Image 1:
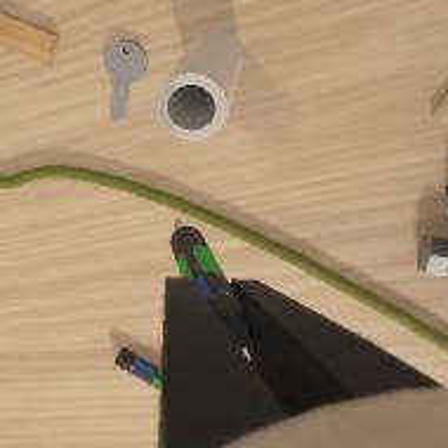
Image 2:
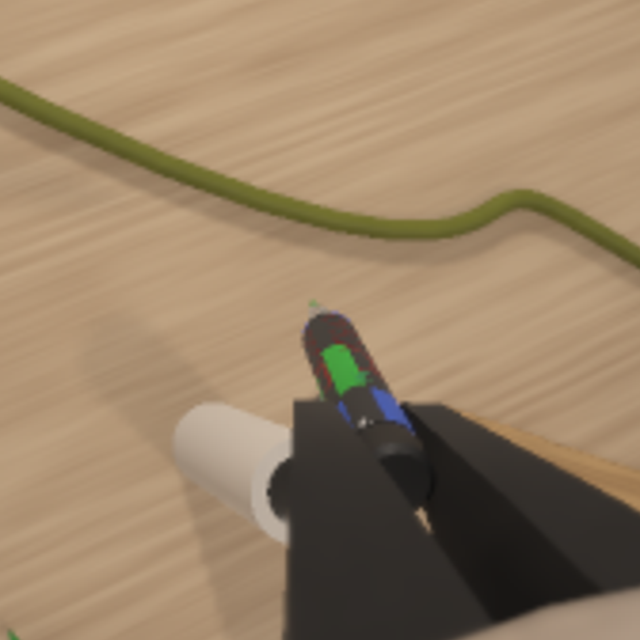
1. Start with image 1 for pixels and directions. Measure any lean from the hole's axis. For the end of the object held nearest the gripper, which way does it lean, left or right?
right

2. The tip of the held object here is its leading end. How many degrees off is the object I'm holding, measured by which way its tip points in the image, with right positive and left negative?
-11.2°

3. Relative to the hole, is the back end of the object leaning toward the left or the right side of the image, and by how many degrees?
Toward the right side, 11.2 degrees

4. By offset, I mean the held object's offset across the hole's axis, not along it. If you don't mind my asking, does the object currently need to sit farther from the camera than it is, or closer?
closer

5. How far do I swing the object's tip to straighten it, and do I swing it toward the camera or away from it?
18.9°, toward the camera

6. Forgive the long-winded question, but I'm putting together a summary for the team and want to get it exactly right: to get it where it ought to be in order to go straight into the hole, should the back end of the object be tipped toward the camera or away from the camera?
Away

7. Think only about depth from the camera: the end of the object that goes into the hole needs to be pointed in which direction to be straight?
Toward the camera
